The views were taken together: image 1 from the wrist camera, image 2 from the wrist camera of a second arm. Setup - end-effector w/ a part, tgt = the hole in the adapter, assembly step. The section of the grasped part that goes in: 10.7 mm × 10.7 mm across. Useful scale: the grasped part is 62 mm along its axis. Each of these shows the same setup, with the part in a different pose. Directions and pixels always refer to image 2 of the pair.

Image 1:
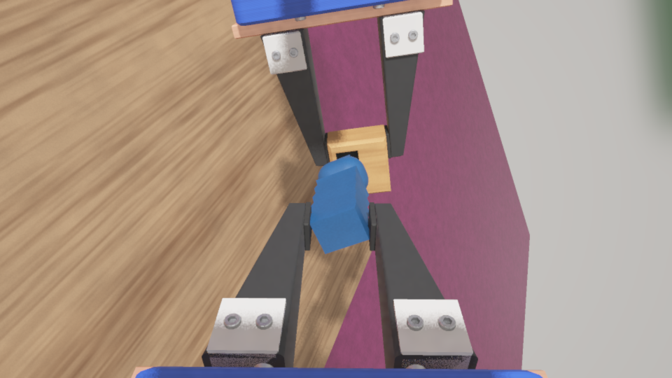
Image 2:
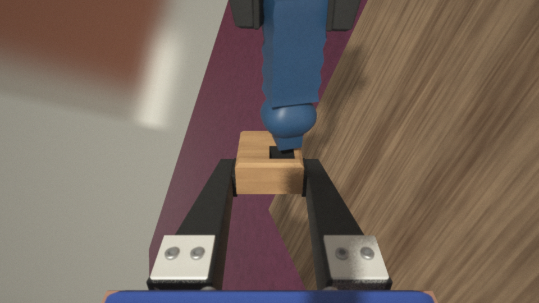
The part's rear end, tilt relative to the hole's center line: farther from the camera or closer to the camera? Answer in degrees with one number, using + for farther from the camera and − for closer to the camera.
-7.3
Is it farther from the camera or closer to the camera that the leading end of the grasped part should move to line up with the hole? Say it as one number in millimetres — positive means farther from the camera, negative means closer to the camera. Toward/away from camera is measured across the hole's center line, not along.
-0.2
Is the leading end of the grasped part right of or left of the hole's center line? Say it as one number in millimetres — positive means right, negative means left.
2.2
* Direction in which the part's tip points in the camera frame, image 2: [-0.02, 0.79, 0.62]

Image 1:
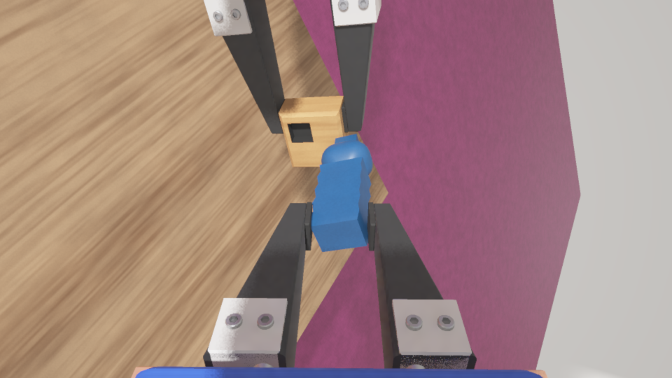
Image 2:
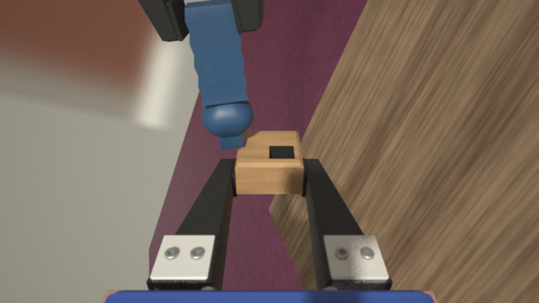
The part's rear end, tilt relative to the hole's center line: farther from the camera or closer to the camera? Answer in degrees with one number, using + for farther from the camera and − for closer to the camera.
-1.1
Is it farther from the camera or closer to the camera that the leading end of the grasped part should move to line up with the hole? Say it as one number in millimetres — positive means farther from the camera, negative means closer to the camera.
-8.2
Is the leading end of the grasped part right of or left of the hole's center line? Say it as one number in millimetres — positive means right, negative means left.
-23.2
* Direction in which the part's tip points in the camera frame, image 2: [0.07, 0.84, 0.53]

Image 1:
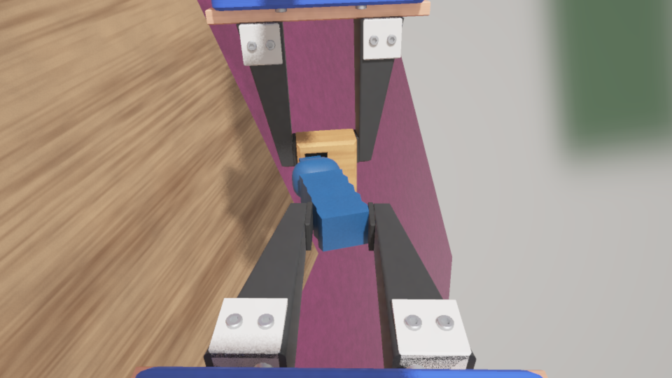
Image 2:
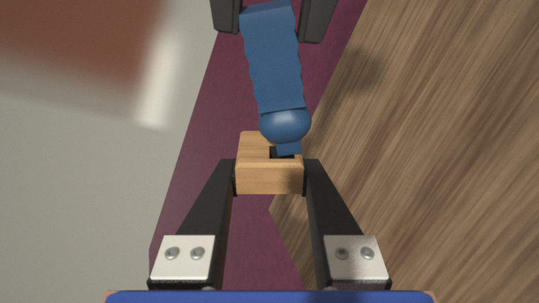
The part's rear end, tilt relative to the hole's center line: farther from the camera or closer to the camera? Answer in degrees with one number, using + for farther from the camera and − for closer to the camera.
-3.7
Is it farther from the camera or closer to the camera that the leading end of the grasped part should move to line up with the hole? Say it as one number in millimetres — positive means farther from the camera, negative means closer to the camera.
-1.1
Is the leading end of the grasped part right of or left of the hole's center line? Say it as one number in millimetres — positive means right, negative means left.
3.5
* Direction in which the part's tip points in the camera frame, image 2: [0.17, 0.82, 0.55]

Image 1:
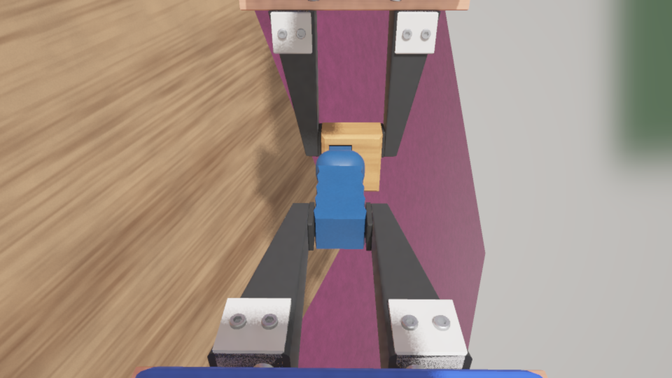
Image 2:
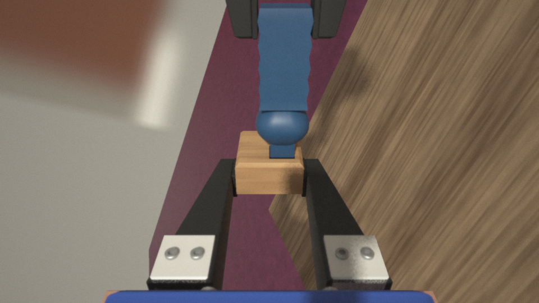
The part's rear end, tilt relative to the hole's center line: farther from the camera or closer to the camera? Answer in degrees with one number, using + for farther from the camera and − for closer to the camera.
0.0
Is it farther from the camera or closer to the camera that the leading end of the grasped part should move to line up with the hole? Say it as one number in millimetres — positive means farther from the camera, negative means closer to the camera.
0.0
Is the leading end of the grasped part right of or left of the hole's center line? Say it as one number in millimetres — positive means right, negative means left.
0.0
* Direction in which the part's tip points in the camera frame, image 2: [0.00, 0.86, 0.51]

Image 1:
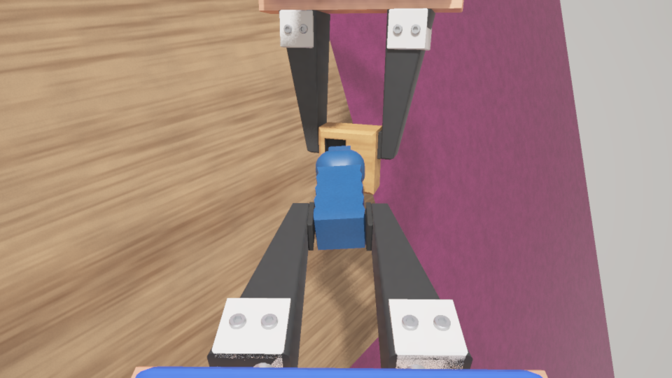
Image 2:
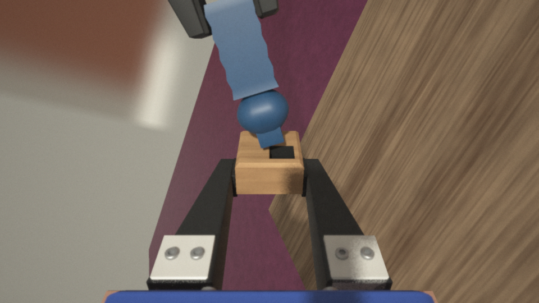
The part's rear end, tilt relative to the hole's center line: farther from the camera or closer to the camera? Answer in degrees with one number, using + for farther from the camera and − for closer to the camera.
12.6
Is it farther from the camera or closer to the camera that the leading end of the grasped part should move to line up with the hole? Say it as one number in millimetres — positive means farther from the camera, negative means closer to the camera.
-1.2
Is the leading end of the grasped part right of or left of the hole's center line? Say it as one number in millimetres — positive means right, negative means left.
-4.3
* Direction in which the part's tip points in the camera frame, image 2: [0.29, 0.91, 0.29]
